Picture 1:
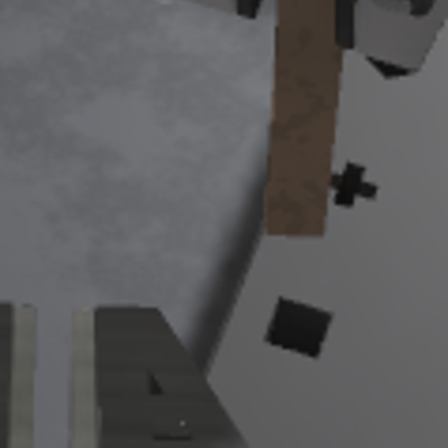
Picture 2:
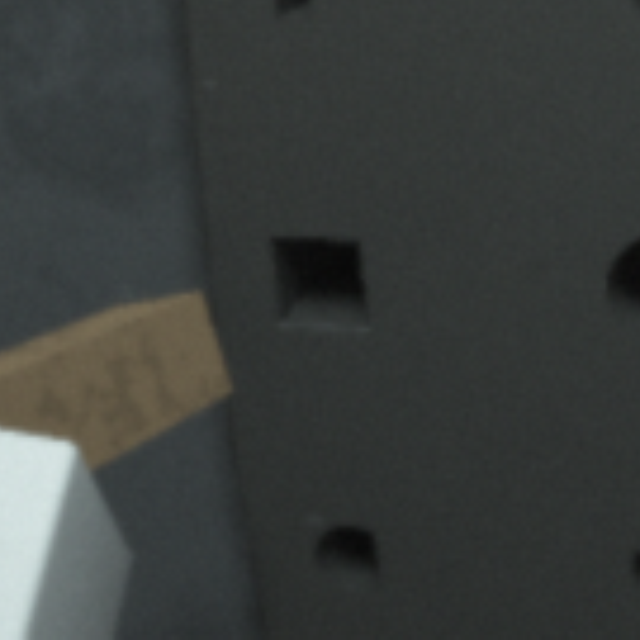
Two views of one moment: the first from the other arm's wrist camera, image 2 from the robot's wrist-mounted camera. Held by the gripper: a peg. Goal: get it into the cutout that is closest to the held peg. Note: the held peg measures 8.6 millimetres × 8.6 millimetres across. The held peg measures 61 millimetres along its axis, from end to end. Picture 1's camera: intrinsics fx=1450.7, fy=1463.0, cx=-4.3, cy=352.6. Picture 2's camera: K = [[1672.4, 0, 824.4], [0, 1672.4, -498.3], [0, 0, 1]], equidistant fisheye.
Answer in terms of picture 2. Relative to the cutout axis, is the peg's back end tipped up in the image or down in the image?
Up
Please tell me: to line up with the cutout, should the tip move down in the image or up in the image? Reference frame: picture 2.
Down
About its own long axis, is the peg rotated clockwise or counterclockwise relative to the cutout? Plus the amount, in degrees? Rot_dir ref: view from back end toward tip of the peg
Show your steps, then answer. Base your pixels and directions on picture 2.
Across its tip, its midline runs from (162, 303) to (190, 390)
Matched to the cutout, that would run from (173, 303) to (180, 390)
So it's rolled about 16° counterclockwise
So: 16° counterclockwise
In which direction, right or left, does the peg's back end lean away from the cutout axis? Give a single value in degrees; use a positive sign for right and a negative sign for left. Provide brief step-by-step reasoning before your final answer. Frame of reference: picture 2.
Tip at (176, 347)
20 mm back along its center line: (46, 409)
If it were straight, that would be at (78, 443)
The difference has a component of 31.1 px left
At about 12.59 px/mm, that's 31.1 / 12.59 = 2.5 mm
Its back end leans asin(2.5 / 20) = 7° that way, so its tip points right
So: -7
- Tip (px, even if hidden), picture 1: (294, 218)
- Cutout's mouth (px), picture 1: (298, 327)
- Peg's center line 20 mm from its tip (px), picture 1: (302, 115)
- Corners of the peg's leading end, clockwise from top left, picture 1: (268, 199), (320, 200), (320, 237), (268, 235)
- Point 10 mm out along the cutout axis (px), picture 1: (307, 293)
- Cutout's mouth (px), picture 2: (318, 283)
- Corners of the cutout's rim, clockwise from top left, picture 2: (269, 238), (359, 242), (368, 328), (279, 323)
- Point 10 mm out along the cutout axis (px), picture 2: (287, 320)
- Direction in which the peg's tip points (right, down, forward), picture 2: [0.12, 0.22, 0.97]
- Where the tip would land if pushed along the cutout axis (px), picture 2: (267, 256)
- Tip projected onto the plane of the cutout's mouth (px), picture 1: (273, 306)
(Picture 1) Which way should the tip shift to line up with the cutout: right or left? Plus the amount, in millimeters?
4.6 mm right
